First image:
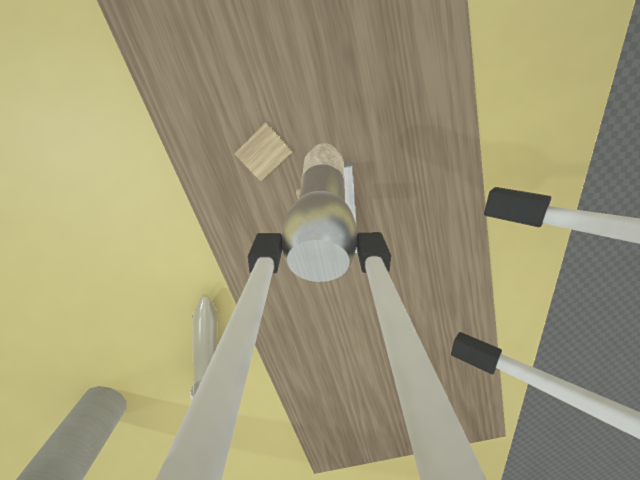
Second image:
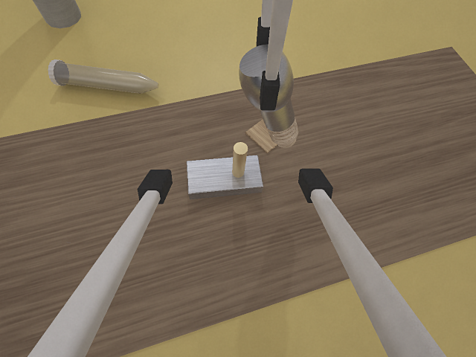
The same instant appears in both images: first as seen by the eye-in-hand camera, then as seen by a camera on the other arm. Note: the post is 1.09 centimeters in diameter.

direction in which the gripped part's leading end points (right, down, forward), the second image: [0.33, 0.44, 0.84]
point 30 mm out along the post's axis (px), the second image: (243, 124)
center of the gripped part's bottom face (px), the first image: (324, 156)
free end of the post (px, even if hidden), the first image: (334, 216)
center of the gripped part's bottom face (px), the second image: (286, 139)
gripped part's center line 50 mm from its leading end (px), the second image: (271, 94)
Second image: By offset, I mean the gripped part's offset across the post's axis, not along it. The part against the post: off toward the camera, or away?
away
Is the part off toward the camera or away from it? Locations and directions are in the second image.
away
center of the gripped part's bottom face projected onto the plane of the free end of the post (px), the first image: (324, 155)
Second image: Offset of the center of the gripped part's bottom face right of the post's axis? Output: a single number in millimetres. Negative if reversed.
32.1
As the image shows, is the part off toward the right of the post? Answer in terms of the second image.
Yes
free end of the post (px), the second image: (240, 148)
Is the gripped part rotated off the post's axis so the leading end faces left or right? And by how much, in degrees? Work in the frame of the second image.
right, 22°
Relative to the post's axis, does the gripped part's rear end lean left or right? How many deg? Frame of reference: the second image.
left, 22°
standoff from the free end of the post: 2.9 mm
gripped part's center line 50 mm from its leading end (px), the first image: (320, 216)
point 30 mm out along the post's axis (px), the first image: (337, 234)
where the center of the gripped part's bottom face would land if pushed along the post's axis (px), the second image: (285, 141)
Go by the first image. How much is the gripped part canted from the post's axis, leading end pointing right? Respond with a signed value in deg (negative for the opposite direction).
3
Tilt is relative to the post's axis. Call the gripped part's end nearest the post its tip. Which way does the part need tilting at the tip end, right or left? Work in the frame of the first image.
Left
